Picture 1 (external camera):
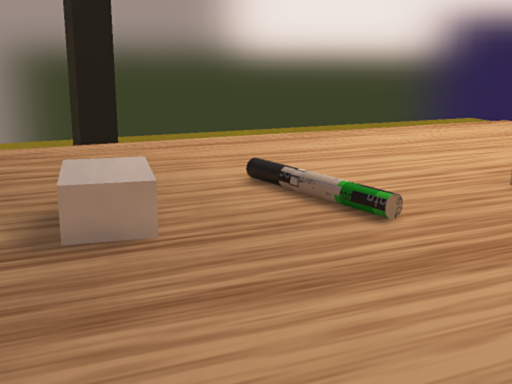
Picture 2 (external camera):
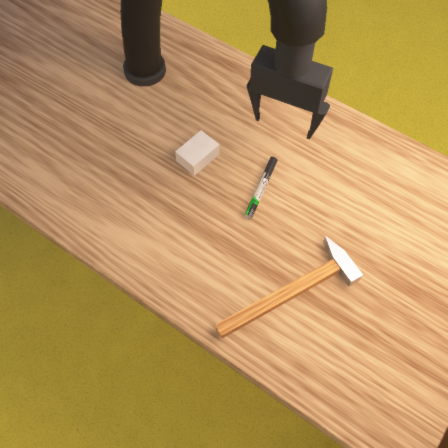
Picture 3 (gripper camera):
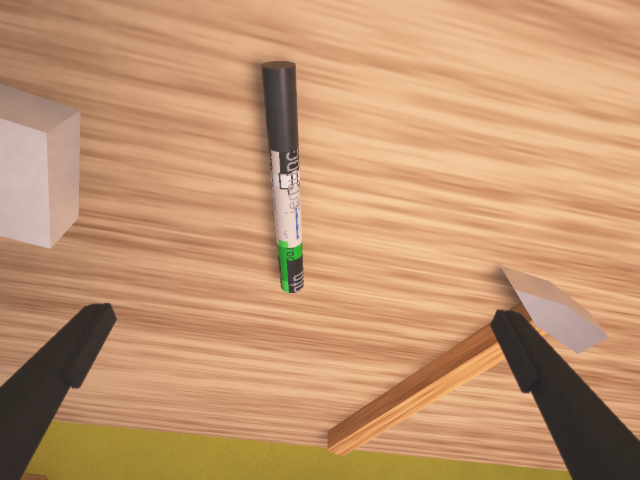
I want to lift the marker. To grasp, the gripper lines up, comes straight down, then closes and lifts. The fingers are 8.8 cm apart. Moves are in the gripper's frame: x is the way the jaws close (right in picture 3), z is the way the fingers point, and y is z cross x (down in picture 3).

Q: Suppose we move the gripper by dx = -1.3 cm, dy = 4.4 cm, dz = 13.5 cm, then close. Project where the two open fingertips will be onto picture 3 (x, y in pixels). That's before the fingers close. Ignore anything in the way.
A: [210, 189] and [362, 193]

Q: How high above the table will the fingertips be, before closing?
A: 0.5 cm

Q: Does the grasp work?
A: Yes.
